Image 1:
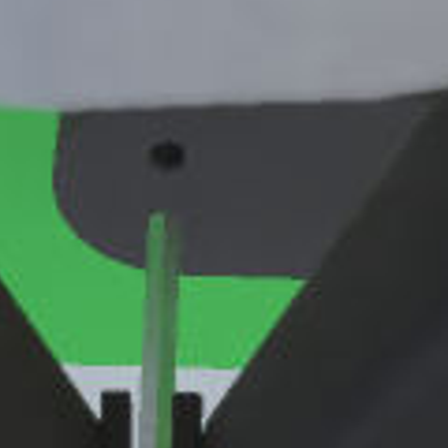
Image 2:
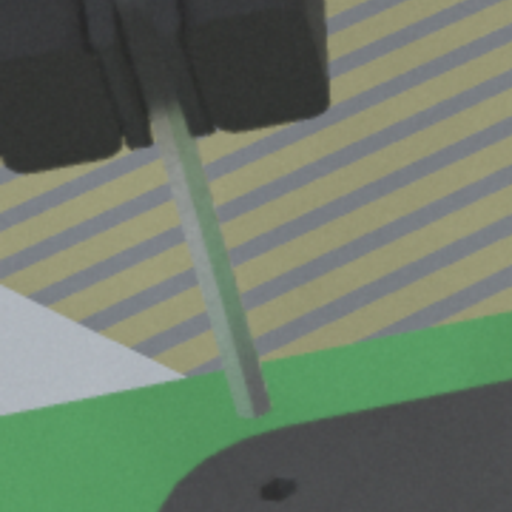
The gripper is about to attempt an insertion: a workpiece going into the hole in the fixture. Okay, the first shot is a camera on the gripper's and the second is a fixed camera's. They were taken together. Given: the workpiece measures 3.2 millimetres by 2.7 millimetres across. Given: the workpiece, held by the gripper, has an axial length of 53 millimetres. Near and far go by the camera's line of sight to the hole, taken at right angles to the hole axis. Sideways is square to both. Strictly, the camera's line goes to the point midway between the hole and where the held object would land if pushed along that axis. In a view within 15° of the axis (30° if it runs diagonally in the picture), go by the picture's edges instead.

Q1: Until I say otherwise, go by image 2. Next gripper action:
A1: It's lined up and straight, so slide it straight in.

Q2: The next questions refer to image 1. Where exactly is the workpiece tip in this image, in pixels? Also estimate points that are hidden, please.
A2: [165, 222]

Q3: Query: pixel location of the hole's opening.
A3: [168, 157]

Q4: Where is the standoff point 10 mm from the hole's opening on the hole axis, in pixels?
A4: [164, 237]

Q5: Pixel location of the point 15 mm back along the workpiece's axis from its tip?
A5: [159, 354]

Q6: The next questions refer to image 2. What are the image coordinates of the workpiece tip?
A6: [254, 409]

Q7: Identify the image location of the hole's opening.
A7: [277, 486]

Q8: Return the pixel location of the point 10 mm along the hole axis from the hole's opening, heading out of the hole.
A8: [249, 391]

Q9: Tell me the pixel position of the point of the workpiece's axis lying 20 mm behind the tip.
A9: [196, 209]

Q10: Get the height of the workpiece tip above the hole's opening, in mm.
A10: 8.1

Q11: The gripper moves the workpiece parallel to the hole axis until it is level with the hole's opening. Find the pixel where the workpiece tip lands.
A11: [277, 486]

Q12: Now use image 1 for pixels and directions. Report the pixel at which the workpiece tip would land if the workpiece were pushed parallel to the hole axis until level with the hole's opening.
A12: [168, 157]
